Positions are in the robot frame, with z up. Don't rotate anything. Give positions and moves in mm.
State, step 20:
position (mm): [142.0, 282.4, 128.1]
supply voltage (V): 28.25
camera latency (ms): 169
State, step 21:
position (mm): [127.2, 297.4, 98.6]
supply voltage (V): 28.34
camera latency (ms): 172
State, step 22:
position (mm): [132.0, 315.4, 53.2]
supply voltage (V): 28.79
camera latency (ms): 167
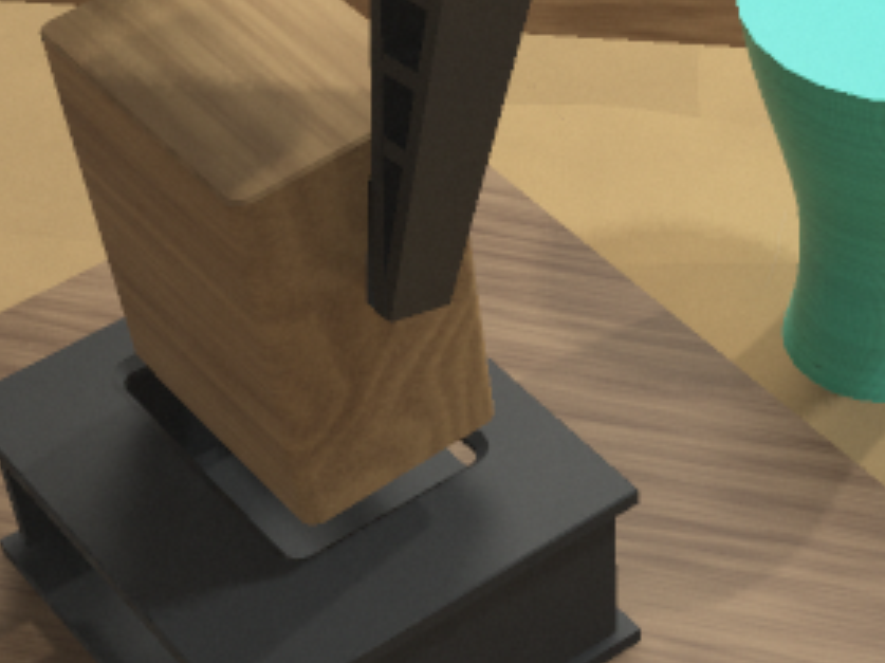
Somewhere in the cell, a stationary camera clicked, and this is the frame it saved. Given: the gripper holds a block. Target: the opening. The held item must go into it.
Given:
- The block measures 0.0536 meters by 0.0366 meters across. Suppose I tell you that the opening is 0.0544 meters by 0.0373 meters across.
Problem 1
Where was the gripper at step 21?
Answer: [127.2, 297.4, 98.6]
